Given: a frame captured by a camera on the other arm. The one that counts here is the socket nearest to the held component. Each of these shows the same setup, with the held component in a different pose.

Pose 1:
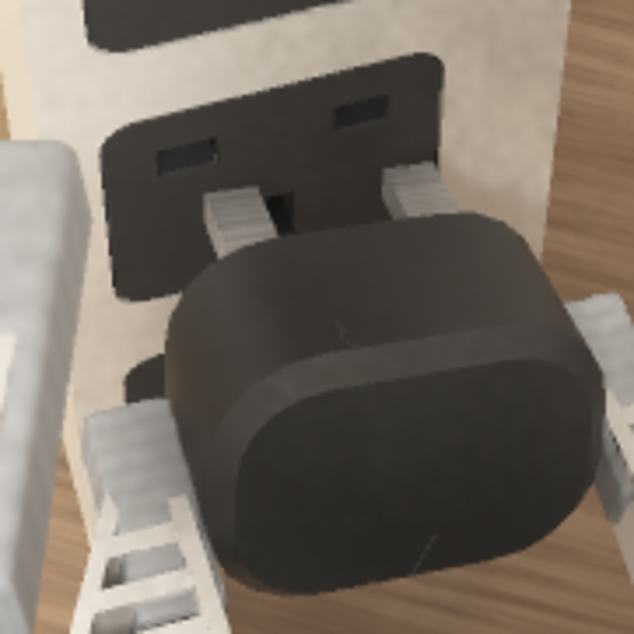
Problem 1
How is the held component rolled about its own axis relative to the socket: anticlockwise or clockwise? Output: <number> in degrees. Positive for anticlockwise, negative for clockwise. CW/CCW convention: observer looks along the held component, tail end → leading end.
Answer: -6.9
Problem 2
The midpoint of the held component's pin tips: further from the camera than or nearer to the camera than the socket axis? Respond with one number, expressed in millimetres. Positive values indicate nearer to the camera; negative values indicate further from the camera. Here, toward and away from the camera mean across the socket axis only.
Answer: -1.1
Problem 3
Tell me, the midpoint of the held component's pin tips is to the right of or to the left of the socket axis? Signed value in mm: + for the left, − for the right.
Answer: -1.6

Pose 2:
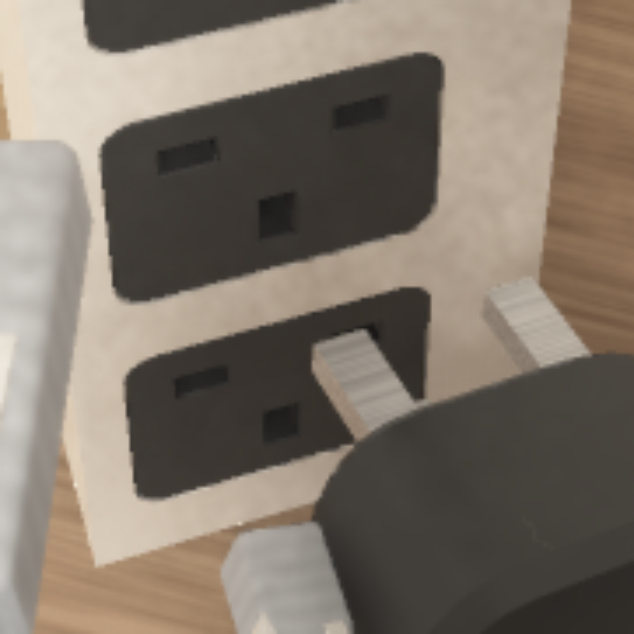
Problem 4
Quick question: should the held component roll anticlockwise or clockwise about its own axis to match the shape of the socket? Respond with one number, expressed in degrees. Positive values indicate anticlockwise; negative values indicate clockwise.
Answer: 8.7
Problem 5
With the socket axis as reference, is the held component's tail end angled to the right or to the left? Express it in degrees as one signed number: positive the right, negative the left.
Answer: 10.7
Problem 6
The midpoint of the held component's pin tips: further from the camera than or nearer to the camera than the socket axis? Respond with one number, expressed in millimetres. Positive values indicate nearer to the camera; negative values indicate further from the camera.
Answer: -1.7
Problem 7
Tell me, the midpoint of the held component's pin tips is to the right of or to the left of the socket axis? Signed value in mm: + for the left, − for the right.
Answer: -7.2

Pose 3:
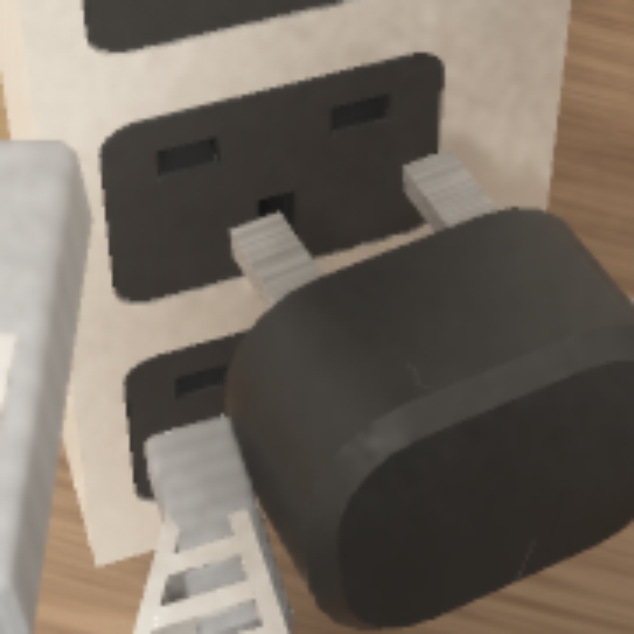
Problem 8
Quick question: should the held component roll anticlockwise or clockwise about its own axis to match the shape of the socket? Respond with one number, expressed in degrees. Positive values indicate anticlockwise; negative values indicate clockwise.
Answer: 0.0
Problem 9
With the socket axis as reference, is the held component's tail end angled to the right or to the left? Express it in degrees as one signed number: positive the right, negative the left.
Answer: 10.0
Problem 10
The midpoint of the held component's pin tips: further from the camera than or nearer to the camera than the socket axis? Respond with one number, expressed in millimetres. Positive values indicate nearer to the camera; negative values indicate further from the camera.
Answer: 3.5
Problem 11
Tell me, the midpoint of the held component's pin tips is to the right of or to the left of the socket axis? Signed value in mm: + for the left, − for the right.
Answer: -4.8

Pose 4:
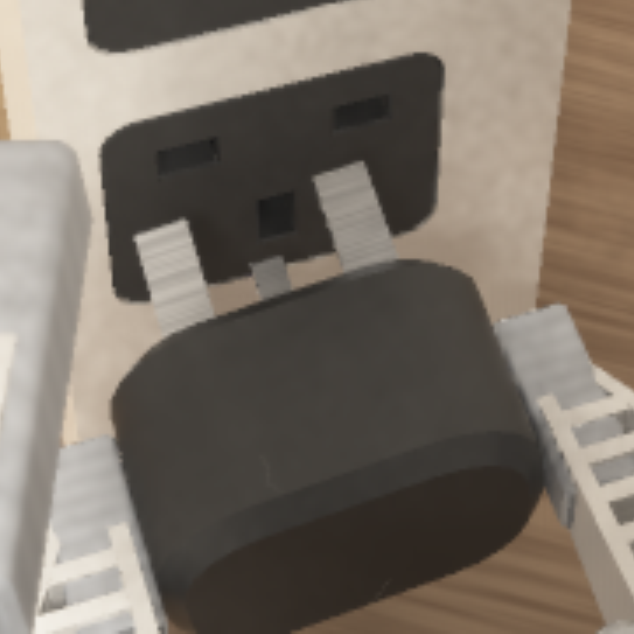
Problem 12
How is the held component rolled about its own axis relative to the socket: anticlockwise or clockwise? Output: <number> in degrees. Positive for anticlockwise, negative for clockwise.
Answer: 7.6
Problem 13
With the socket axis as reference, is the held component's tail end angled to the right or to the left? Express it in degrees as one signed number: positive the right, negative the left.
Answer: -1.1
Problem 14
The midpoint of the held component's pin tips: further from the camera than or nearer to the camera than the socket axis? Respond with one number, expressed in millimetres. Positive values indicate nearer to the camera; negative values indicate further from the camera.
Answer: 0.7
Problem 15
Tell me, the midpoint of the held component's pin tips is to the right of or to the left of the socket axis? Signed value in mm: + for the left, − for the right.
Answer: 4.3
